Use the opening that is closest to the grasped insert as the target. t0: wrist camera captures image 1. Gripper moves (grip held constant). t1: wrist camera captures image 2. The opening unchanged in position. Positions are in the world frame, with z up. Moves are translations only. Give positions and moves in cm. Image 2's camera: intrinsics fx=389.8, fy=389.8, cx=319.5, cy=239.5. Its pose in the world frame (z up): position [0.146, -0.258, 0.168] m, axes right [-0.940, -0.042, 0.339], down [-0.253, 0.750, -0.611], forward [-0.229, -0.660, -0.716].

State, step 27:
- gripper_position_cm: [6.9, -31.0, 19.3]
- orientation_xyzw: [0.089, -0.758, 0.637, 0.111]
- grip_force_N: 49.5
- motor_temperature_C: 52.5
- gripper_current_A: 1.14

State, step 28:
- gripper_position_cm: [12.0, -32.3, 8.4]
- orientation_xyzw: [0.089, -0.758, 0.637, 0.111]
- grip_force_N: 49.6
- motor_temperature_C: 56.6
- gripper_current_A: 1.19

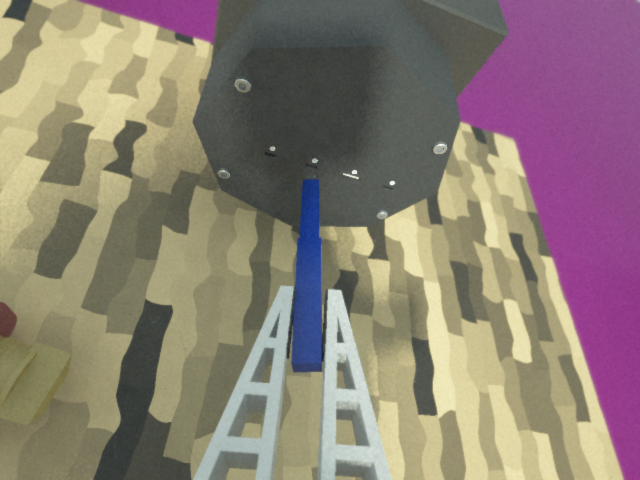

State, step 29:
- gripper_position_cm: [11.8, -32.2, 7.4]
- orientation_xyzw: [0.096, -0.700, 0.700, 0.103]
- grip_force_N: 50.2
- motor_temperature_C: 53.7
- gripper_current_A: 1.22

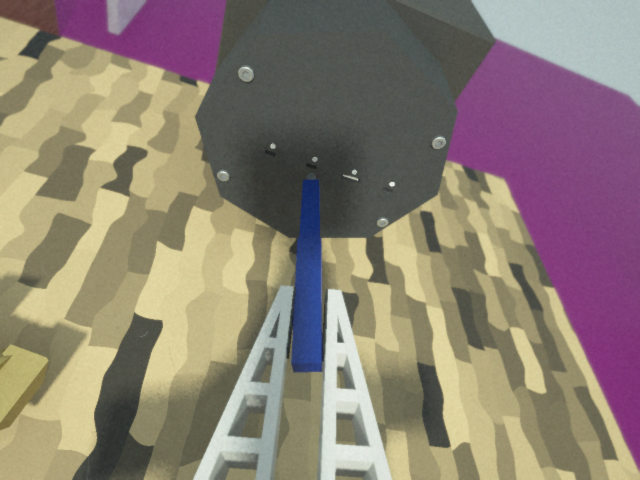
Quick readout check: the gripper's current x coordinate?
11.8 cm
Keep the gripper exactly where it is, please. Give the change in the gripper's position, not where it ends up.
[0.0, 0.0, 0.0]
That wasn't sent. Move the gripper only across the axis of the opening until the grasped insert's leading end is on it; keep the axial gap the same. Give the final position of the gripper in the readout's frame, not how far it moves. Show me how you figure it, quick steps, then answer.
Now at [11.8, -32.2, 7.4]
Move by [0.1, 0.0, 0.2]
x: 11.8 + 0.1 = 11.9
y: -32.2 + 0.0 = -32.2
z: 7.4 + 0.2 = 7.6
Final answer: [11.9, -32.2, 7.6]
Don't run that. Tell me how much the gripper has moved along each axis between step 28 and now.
[-0.2, 0.1, -1.0]
